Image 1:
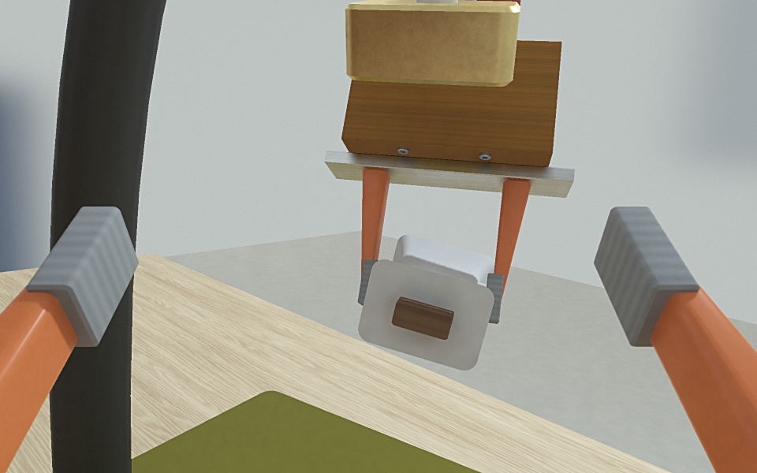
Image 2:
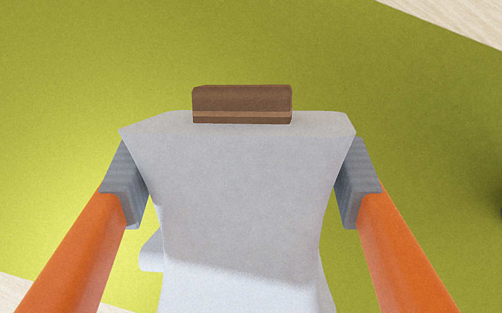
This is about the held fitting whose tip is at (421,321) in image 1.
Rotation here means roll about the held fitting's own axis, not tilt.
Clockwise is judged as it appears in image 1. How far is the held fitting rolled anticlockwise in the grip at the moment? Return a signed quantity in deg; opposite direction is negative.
-9.3
